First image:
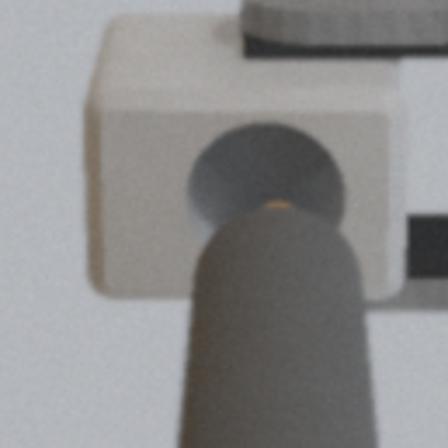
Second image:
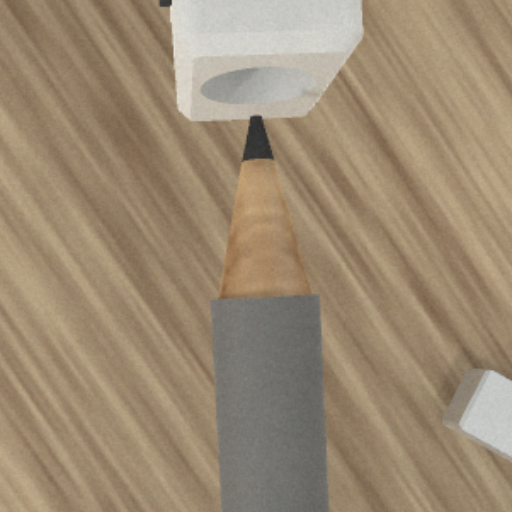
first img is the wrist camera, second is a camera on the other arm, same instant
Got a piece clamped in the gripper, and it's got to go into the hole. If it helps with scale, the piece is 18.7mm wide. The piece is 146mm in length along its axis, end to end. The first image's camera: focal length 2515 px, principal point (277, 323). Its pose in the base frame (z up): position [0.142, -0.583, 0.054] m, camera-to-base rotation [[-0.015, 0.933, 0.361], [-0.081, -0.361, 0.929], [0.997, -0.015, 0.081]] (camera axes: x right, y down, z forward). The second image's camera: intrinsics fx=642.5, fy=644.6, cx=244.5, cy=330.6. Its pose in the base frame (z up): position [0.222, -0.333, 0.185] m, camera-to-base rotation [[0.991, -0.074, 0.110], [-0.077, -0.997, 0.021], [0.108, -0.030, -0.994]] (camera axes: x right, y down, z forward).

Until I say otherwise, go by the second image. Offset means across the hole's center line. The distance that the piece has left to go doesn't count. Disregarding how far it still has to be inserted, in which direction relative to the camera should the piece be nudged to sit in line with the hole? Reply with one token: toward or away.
away
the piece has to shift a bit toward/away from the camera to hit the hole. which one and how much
away, 1.6 mm
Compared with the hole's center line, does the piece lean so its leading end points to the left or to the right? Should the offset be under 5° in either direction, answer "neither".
neither
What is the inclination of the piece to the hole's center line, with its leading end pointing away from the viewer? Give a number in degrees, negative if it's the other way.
0
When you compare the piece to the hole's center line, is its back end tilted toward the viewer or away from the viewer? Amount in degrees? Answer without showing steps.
0°
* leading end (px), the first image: (277, 205)
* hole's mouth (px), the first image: (265, 198)
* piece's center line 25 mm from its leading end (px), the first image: (277, 272)
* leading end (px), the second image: (256, 116)
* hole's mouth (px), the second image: (258, 87)
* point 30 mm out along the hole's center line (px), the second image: (269, 264)
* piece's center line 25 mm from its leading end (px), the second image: (263, 266)
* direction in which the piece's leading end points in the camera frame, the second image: [-0.05, -1.00, -0.06]
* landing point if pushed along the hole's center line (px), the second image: (253, 84)
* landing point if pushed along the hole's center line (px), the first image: (278, 192)
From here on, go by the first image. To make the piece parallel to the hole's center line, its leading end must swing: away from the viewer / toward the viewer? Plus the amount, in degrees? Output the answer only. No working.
toward, 1°
